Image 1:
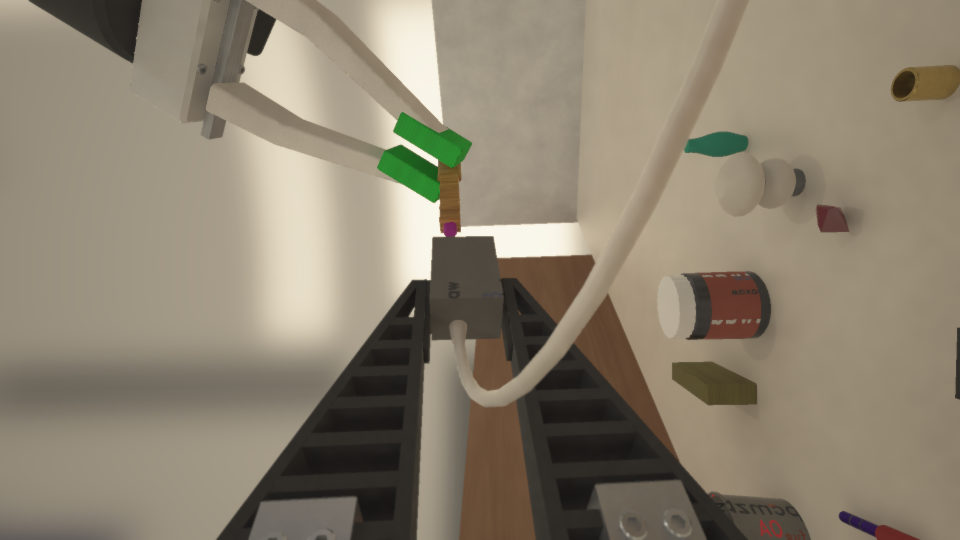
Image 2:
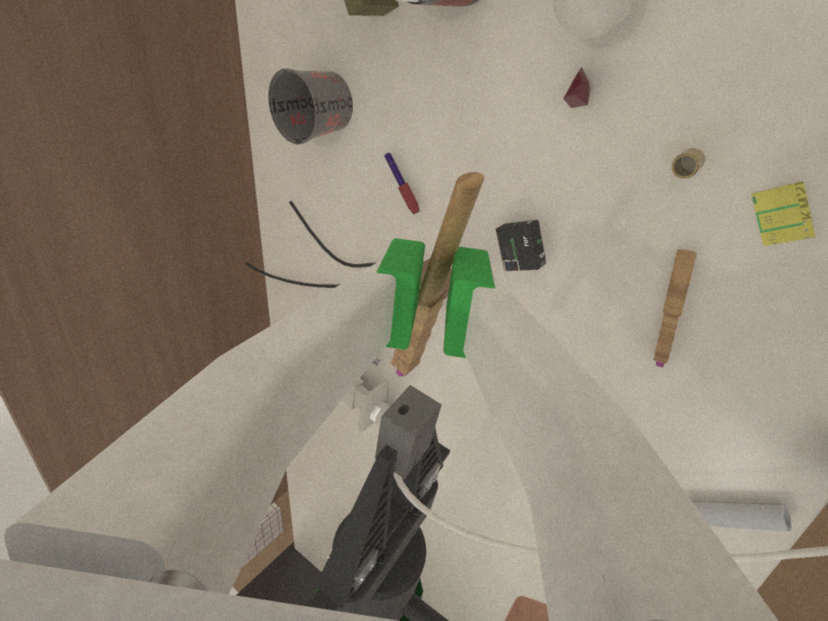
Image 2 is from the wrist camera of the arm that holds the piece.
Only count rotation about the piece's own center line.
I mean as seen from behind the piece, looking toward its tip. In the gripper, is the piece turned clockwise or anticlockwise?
Clockwise
